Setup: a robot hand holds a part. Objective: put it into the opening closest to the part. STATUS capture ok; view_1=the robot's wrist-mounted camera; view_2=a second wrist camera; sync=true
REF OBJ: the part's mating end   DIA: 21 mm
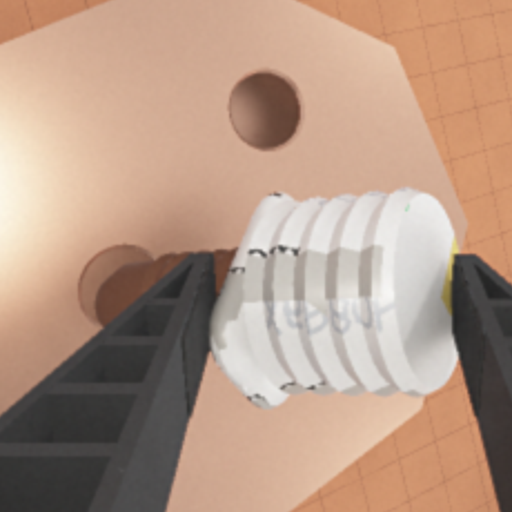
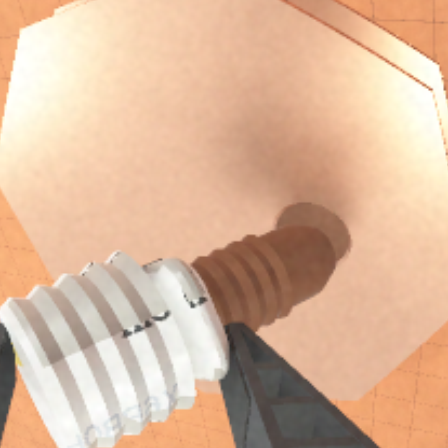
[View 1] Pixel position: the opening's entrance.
(124,289)
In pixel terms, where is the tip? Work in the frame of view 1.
(115,304)
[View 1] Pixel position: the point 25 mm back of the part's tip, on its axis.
(193,301)
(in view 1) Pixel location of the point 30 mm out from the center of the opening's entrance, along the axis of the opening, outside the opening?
(154,302)
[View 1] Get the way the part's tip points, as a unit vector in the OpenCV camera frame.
[-0.88, 0.08, 0.46]
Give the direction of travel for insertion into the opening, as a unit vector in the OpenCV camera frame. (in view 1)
[-0.47, -0.02, 0.88]
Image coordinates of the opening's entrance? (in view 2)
(311,237)
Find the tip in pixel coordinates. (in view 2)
(319,250)
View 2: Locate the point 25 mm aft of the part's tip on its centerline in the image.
(246,285)
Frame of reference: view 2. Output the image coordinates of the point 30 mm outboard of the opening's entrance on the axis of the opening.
(280,303)
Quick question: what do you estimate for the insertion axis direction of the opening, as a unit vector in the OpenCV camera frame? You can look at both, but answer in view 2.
[0.47, -0.65, 0.59]
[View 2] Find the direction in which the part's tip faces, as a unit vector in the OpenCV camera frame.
[0.88, -0.41, 0.24]
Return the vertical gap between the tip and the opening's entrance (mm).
8.0
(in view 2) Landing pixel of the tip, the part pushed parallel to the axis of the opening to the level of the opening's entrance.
(326,234)
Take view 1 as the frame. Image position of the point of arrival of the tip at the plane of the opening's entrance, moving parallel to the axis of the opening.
(108,301)
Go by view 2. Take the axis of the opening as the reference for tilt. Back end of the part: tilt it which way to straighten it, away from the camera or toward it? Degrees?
Toward the camera, 12°
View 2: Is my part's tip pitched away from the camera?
No.
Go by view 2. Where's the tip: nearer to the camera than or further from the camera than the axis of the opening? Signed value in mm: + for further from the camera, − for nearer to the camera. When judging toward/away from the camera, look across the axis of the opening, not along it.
-3.4
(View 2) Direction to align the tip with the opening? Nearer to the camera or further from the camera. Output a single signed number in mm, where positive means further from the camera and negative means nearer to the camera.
+3.4
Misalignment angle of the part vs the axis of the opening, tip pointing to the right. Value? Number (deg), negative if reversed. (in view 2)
+33
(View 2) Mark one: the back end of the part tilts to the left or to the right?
left
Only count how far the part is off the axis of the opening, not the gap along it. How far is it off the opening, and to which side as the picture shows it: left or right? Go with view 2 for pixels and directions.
3.7 mm to the right
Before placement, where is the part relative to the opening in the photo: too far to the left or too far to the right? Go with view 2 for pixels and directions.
It's too far to the right.
